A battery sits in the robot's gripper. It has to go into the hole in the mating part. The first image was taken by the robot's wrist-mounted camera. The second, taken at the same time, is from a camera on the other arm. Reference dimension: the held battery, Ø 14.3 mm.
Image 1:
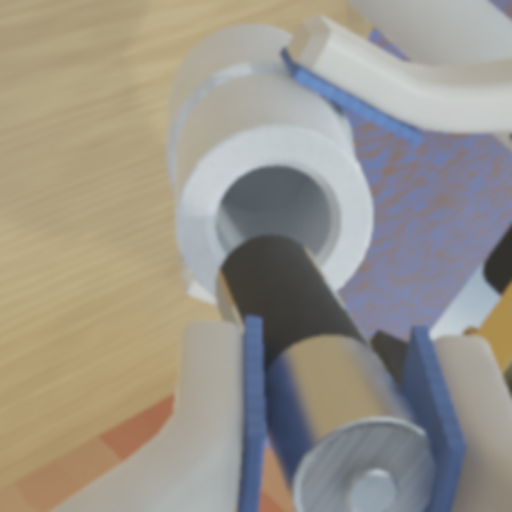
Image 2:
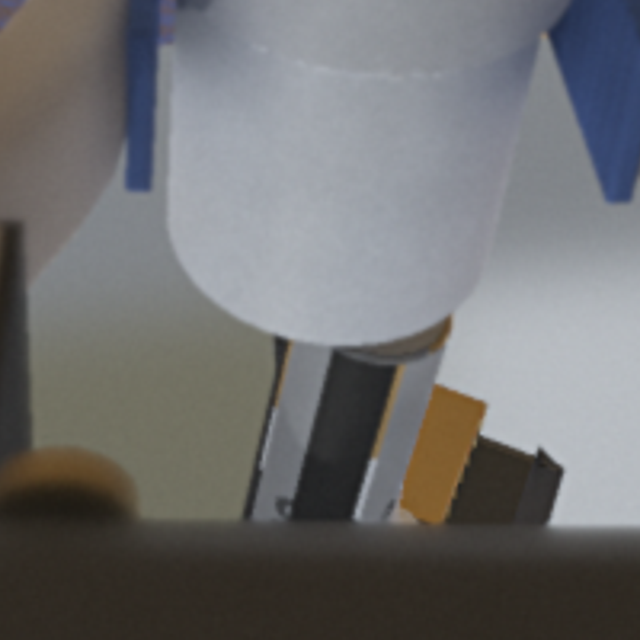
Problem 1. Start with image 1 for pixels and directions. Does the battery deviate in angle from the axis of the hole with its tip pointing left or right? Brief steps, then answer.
Tip at (267, 285)
50 mm back along its center line: (368, 487)
If it were straight, that would be at (306, 510)
The difference has a component of 65.8 px right
At about 10.88 px/mm, that's 65.8 / 10.88 = 6.0 mm
Its tail end leans asin(6.0 / 50) = 7° that way, so its tip points left
=> left
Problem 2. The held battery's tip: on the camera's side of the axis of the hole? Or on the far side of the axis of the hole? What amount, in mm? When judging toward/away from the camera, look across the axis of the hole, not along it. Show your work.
Image 1: tip at (267, 285), hole at (274, 225)
Image 2: tip at (374, 300), hole at (328, 220)
Let g be the gap along the axis, d the offset away from image 1's camera, and s the offset to the right in image 1
s ≈ -2.4 mm
In image 1 it looks 7.4 mm out along the axis: 0.37 g + 0.93 d + 0.02 s = 7.4
In image 2 it looks 6.4 mm out along the axis: 0.7 g + 0.37 d + 0.62 s = 6.4
Solving: g = 8.9 mm, d = 4.5 mm
=> far side, 4.5 mm
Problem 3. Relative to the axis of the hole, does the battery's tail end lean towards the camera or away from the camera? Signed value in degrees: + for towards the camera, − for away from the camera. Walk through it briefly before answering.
If it were straight, the battery would be seen about 25° from end-on
It's seen about 24° from end-on
Its tail end leans 25 - 24 = 1° towards the camera, so its tip points away from the camera
=> 1
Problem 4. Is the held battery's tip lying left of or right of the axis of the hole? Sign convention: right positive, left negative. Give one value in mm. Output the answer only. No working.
-2.4
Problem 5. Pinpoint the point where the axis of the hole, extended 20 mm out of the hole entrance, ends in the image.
(286, 286)
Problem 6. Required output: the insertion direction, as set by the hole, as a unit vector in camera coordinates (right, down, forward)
[-0.04, -0.55, 0.83]
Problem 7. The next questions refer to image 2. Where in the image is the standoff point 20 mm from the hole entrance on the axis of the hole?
(308, 369)
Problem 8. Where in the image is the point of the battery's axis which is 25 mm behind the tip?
(324, 484)
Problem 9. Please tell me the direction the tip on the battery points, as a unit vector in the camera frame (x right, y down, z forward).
[0.15, -0.82, -0.55]
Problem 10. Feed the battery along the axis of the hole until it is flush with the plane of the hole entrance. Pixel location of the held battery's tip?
(387, 229)
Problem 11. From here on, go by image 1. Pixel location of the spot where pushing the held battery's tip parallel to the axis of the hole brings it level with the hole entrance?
(262, 258)
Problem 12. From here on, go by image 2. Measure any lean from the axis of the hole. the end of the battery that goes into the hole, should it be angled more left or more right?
left
